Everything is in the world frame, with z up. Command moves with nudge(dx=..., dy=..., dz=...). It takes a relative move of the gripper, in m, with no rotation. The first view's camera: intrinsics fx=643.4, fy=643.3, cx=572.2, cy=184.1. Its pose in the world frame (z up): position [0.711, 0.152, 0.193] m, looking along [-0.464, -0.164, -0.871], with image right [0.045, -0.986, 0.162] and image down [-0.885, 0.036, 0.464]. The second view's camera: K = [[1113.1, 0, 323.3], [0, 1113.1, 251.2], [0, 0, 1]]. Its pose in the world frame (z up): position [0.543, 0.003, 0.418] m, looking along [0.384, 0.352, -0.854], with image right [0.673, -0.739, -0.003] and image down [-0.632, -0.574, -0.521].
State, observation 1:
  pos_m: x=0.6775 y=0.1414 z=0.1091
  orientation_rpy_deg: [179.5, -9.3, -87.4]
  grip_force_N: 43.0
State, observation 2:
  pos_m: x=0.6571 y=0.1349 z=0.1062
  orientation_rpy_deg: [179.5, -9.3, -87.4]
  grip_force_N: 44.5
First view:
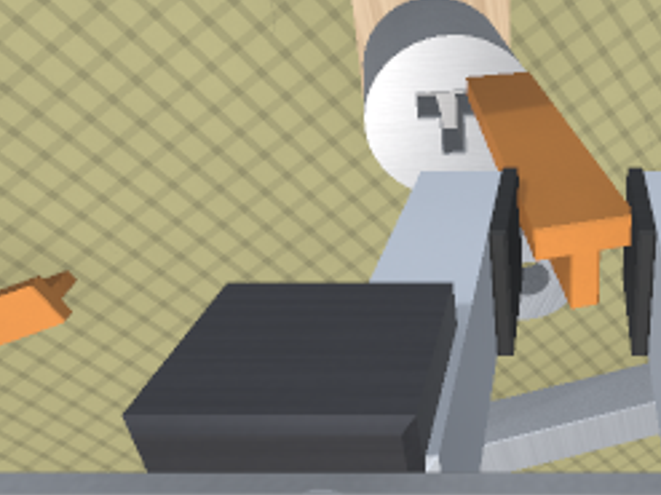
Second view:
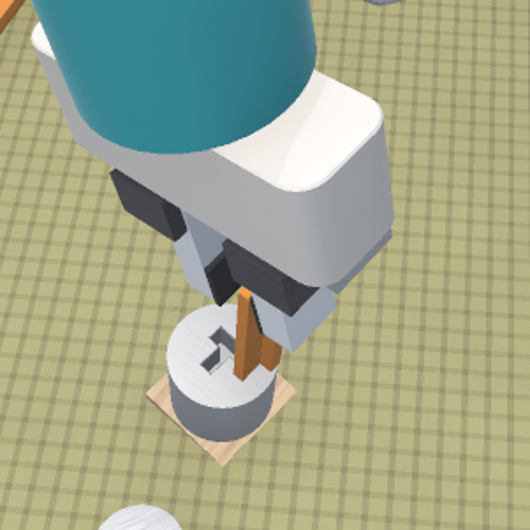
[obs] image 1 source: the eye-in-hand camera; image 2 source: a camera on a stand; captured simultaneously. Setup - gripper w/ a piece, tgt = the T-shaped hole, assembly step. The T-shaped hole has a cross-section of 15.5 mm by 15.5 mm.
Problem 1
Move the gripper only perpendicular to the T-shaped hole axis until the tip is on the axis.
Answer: nudge(dx=-0.0047, dy=0.0109, dz=0.0013)

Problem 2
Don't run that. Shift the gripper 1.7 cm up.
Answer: nudge(dx=0.0000, dy=0.0000, dz=0.0170)

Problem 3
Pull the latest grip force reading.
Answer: 44.5 N
